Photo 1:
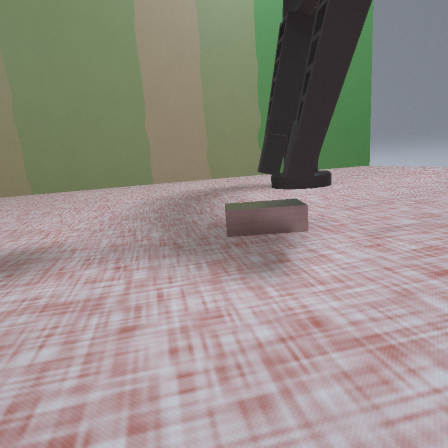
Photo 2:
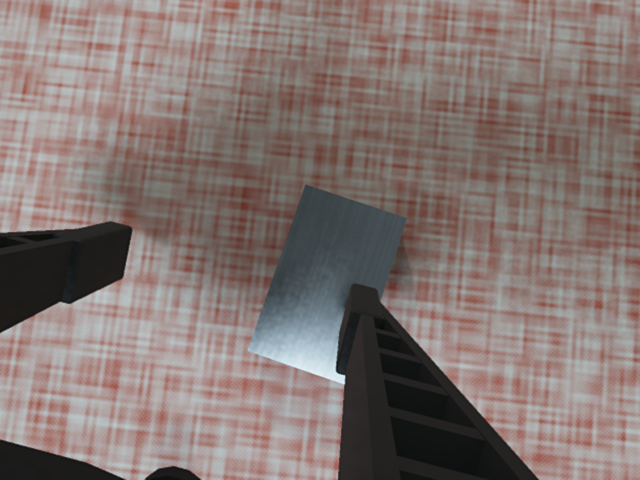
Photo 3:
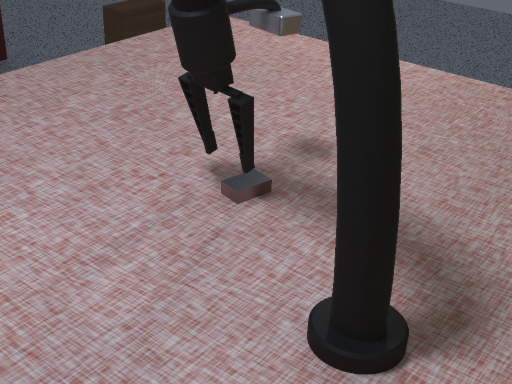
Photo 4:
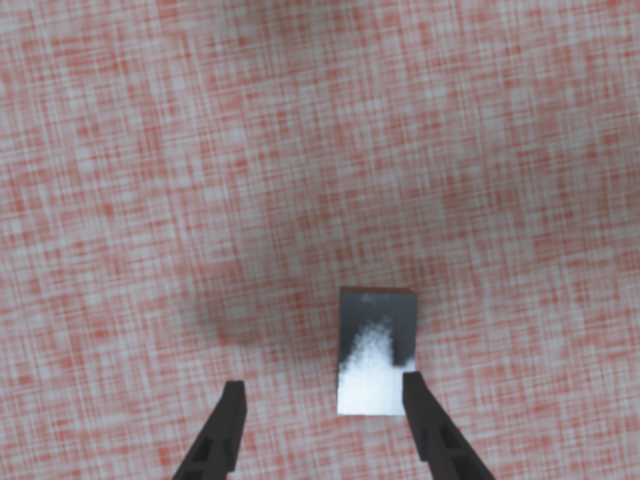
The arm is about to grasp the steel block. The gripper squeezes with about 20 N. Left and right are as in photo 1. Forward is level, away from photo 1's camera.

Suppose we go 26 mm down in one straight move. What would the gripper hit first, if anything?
The steel block
